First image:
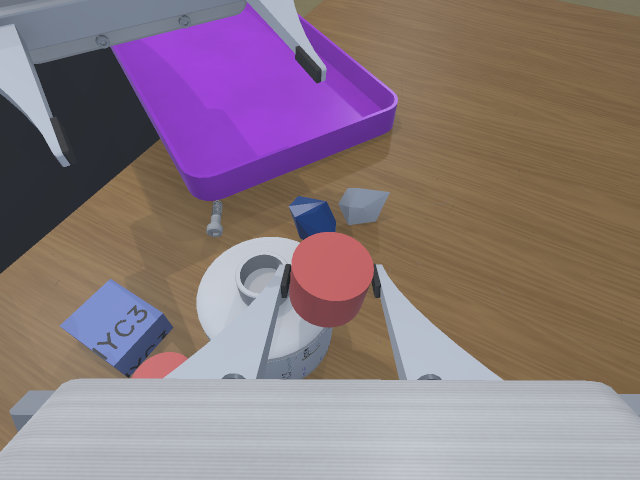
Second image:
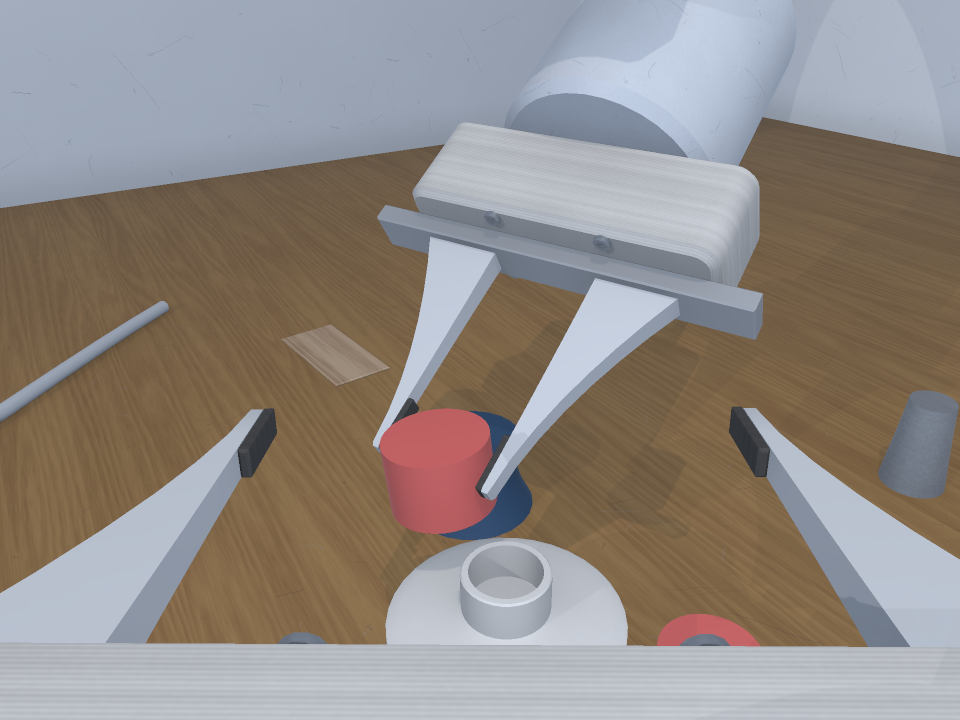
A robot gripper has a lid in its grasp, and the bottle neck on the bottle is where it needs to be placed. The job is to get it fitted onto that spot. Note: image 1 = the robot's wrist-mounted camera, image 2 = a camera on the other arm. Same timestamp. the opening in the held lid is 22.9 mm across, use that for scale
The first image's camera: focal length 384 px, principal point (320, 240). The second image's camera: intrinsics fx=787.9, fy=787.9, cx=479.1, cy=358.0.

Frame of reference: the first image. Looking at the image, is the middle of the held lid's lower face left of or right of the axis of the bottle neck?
right
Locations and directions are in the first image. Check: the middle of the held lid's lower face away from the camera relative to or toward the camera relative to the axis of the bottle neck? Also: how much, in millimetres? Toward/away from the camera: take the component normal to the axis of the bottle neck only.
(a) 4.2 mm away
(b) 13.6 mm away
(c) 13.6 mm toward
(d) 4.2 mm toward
c
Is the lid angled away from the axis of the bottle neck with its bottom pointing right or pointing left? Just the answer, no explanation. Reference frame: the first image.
left
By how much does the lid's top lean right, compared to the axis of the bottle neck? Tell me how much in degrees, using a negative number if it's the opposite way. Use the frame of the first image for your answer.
+5
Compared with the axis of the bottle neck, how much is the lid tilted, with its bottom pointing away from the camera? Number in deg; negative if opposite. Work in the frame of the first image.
-1
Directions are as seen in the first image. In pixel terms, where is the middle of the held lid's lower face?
(326, 293)
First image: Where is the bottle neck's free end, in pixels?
(262, 273)
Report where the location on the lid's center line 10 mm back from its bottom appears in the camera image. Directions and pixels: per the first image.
(329, 279)
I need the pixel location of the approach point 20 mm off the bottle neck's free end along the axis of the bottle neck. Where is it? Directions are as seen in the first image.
(256, 244)
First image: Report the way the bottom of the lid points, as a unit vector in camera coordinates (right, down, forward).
[-0.10, 0.61, 0.79]
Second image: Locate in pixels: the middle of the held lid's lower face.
(444, 500)
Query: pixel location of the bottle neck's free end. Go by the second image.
(506, 571)
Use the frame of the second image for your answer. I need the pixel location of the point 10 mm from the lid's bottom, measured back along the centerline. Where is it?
(439, 468)
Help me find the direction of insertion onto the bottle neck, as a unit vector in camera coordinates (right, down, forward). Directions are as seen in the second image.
[0.02, 0.89, 0.46]
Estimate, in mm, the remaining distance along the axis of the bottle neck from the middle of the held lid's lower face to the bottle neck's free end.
3.5 mm
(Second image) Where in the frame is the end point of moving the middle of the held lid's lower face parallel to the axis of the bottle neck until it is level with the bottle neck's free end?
(445, 511)
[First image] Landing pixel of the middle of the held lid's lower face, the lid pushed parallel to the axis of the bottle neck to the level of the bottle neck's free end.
(325, 297)
